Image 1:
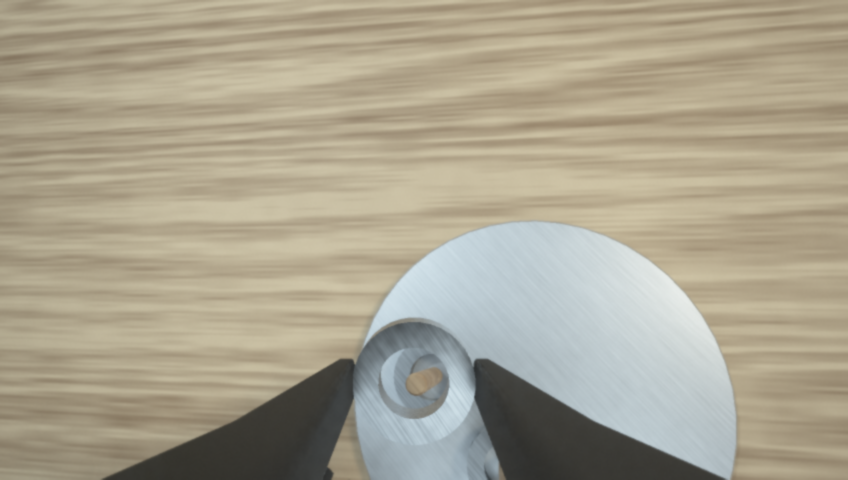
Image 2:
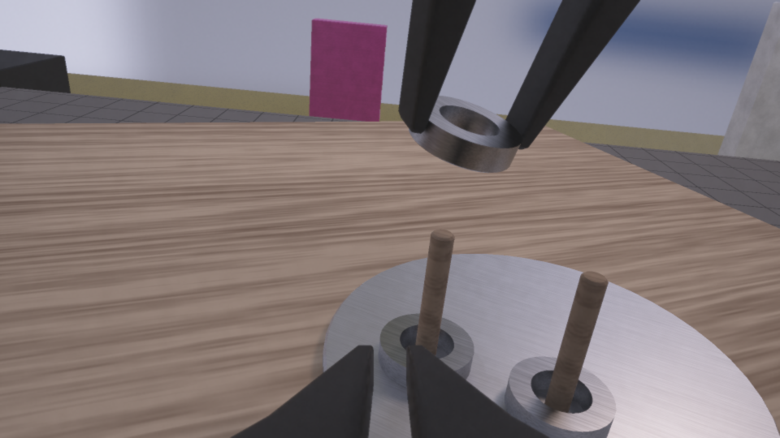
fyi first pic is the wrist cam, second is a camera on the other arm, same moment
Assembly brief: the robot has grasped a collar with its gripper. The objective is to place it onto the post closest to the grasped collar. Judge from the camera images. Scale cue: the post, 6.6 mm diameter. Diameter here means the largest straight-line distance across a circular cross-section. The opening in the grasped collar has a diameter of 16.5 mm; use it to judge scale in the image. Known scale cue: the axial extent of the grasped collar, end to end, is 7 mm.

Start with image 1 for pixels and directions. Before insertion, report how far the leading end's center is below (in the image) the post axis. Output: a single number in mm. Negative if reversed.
-4.0
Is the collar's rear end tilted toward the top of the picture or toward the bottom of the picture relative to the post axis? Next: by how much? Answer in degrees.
down, 12 degrees
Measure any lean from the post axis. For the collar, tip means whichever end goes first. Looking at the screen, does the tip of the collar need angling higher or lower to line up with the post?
Lower
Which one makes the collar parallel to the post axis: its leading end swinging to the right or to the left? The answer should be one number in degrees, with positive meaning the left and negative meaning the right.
-8
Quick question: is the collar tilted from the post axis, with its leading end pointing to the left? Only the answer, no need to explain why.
yes
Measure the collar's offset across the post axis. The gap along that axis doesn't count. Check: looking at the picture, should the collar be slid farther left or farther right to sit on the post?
Farther left
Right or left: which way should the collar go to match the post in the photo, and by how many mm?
Left, 3.5 mm
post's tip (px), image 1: [416, 384]
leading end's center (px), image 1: [414, 374]
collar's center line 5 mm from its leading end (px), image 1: [414, 380]
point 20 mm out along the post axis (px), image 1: [403, 390]
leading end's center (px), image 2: [459, 144]
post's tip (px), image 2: [443, 233]
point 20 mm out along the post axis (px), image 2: [453, 163]
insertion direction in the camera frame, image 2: [-0.09, 0.91, 0.41]
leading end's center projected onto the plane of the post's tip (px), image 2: [447, 226]
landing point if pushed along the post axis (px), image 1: [427, 370]
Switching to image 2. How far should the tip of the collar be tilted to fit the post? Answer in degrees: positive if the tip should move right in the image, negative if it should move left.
+13°
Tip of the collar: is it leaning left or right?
Left.
